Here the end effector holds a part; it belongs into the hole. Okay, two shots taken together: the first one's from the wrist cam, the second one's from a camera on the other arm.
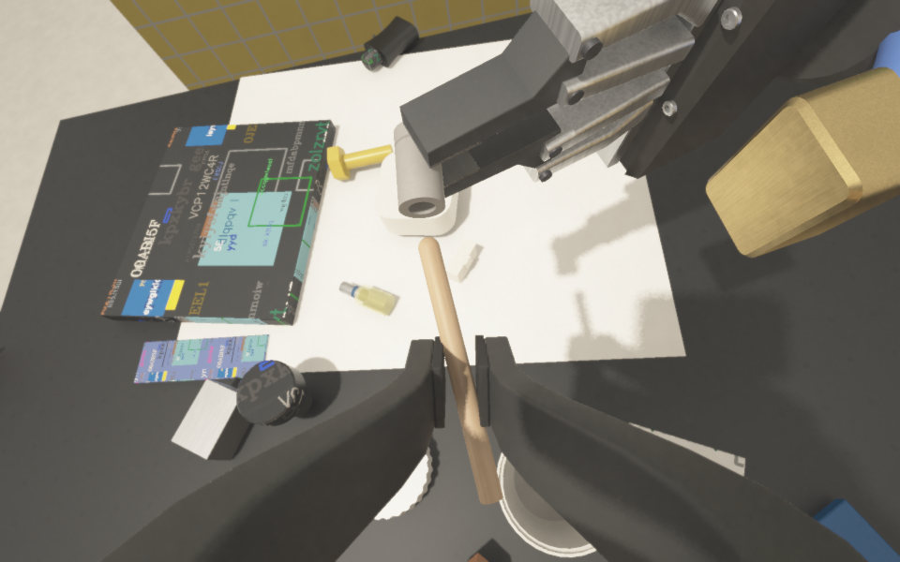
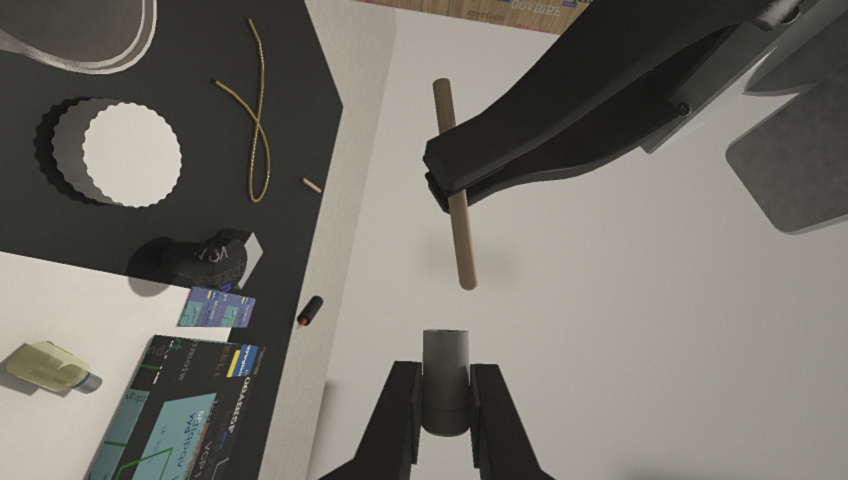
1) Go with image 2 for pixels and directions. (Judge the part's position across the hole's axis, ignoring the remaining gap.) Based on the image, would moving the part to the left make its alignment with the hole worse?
No

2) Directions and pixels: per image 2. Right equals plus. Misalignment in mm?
6.7 mm

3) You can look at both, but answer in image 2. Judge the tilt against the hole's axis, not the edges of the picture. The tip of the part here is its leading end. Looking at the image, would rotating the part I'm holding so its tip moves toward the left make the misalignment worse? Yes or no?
No

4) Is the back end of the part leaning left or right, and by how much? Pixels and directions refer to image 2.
Left, 7°

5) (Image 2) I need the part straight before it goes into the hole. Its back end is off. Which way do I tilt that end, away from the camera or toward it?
Away from the camera.

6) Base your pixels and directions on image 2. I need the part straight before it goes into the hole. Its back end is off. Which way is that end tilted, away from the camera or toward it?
Toward the camera.

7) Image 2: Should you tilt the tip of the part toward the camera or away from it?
toward
